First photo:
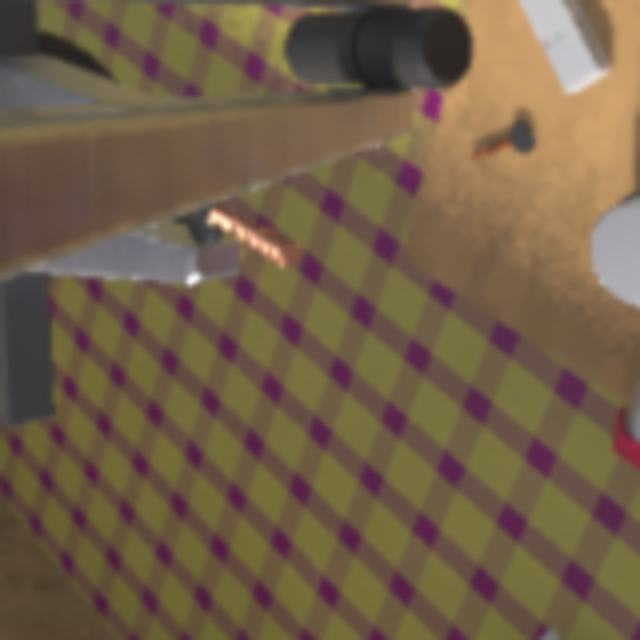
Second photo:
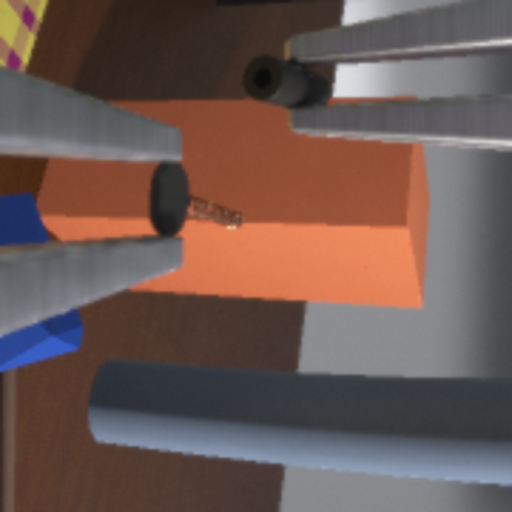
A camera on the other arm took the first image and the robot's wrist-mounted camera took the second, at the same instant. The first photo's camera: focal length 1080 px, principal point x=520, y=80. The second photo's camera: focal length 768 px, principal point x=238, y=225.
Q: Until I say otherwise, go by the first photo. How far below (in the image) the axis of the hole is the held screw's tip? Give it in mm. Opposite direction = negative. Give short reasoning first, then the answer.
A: Tip at x=290, y=255, hole at x=313, y=48
Gap along the axis ≈ 10.6 mm
Pushed straight in, it lands at x=329, y=264
Its miss has a component of 213.2 px toward the bottom of the picture
Scale that way ≈ 6.69 px/mm
Offset = 213.2 / 6.69 = 31.9 mm
Answer: 31.9
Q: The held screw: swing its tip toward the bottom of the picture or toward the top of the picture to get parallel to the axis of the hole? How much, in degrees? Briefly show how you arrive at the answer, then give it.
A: Tip at x=290, y=255
20 mm back along its center line: x=226, y=218
If it were straight, that would be at x=226, y=239
The difference has a component of 21.6 px toward the top of the picture
At about 5.9 px/mm, that's 21.6 / 5.9 = 3.7 mm
Its rear end leans asin(3.7 / 20) = 11° that way, so its tip points toward the bottom of the picture
Answer: 11° up
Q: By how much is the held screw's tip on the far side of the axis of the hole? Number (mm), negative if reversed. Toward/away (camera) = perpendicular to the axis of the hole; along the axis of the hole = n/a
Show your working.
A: The first photo: tip at x=290, y=255, hole at x=313, y=48
The second photo: tip at x=236, y=220, hole at x=262, y=78
Let g be the gap along the axis, d the offset away from the first photo's camera, and s the offset downward in the first photo
s ≈ 31.9 mm
In the first photo it looks 3.8 mm out along the axis: 0.56 g - 0.82 d + 0.14 s = 3.8
In the second photo it looks -3.2 mm out along the axis: 0.47 g + 0.76 d - 0.45 s = -3.2
Solving: g = 10.7 mm, d = 8.1 mm
Answer: 8.1
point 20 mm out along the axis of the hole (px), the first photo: x=243, y=48
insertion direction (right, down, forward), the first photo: [0.71, 0.02, -0.71]
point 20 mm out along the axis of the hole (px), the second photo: x=220, y=65
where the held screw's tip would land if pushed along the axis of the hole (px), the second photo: x=258, y=219
